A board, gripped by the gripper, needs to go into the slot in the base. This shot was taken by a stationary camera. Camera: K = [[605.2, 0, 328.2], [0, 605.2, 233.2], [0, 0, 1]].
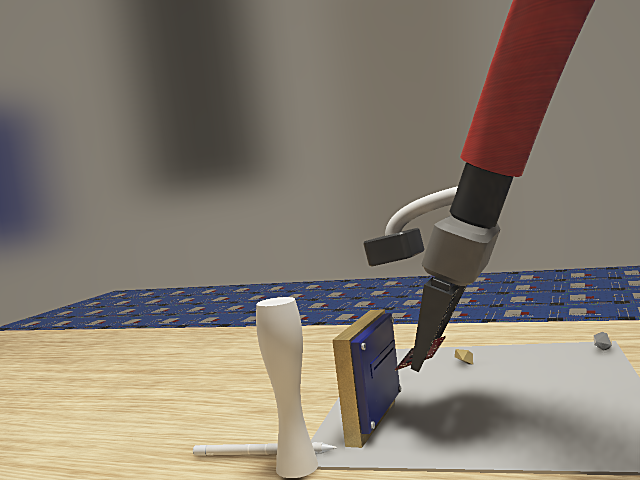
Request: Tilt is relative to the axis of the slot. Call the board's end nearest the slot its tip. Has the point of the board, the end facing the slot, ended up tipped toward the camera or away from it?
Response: Away from it
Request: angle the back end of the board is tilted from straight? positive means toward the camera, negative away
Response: +6°
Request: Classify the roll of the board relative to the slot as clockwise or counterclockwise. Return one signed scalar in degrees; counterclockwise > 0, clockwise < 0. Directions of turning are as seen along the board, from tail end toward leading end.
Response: 0
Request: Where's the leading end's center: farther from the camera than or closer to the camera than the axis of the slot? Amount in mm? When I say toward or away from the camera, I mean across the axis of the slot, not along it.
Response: Hard to tell from this view: probably between 1.0 mm closer and 12.0 mm farther. I'd look again from closer, or from another side.
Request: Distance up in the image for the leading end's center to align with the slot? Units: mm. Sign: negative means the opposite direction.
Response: +0.7
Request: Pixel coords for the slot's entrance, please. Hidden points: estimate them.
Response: (384, 358)
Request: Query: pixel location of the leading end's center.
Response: (403, 359)
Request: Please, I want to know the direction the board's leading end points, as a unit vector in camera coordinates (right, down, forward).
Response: [-0.83, 0.40, 0.39]
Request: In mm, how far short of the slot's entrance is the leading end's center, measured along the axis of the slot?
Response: 15.7 mm
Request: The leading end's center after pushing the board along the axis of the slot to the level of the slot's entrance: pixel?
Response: (387, 359)
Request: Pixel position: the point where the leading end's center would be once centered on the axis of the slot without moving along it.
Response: (400, 358)
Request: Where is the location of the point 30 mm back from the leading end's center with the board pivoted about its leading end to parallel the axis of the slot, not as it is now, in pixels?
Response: (435, 359)
